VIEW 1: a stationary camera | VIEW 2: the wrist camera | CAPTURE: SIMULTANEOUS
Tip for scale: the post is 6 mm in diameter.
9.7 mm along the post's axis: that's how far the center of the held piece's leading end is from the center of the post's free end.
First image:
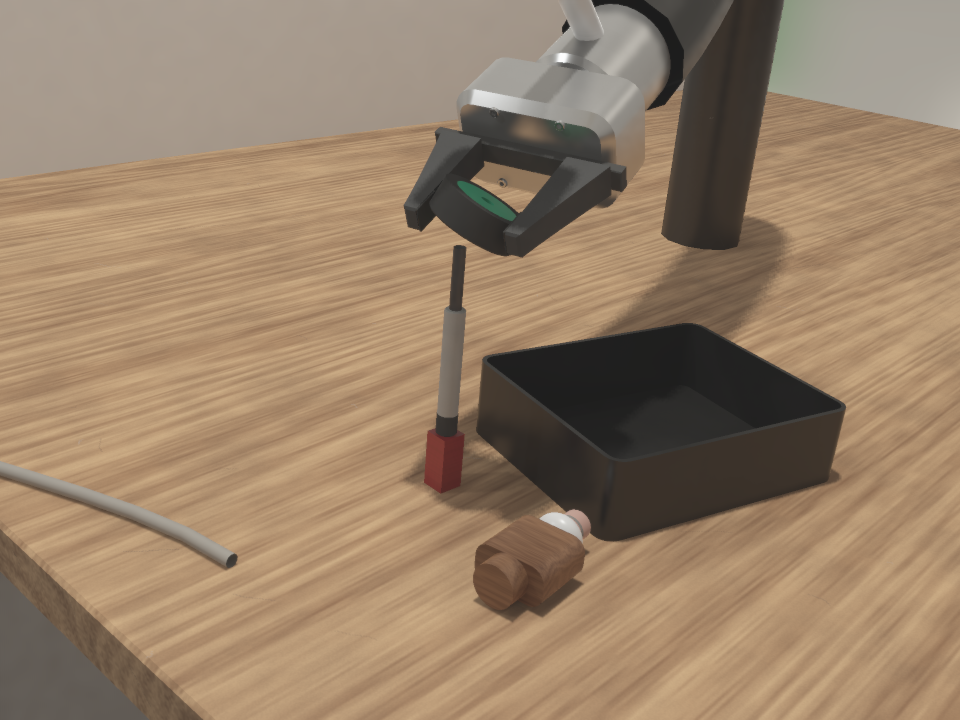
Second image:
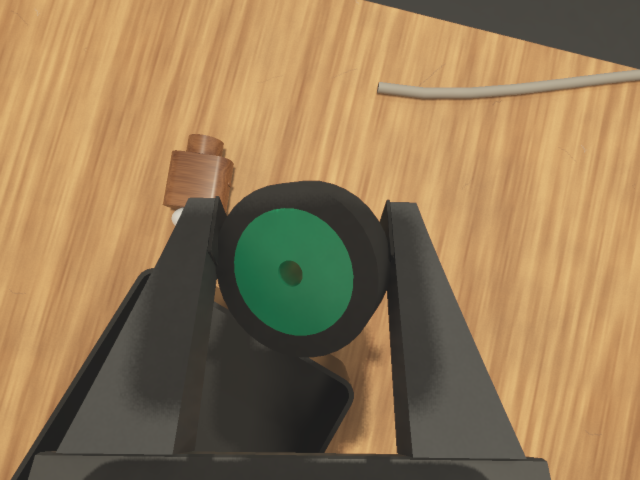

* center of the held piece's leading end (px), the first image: (470, 229)
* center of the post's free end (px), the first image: (460, 247)
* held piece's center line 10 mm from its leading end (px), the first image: (481, 210)
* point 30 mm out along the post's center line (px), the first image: (464, 182)
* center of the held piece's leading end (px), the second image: (313, 259)
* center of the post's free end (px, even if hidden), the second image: (329, 263)
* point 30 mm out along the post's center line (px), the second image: (336, 261)
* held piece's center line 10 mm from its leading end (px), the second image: (298, 268)
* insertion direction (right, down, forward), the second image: [-0.02, 0.07, 1.00]
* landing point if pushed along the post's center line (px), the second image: (313, 259)
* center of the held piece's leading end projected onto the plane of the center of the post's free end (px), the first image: (468, 250)
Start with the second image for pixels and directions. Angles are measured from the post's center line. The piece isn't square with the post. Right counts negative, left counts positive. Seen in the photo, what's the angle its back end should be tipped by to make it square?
-23°
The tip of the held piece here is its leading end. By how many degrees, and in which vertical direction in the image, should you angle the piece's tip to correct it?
15° down
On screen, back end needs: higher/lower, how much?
Higher, 15°
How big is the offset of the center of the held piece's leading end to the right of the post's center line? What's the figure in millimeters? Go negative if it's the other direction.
-5
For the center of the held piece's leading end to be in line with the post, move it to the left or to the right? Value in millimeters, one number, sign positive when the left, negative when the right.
-5
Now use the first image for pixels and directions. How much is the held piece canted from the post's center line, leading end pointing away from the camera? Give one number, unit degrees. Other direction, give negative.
-2
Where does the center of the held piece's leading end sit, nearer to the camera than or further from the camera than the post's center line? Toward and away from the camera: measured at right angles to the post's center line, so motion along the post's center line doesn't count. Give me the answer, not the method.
nearer
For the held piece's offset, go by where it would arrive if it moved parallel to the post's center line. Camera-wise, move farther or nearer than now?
Farther
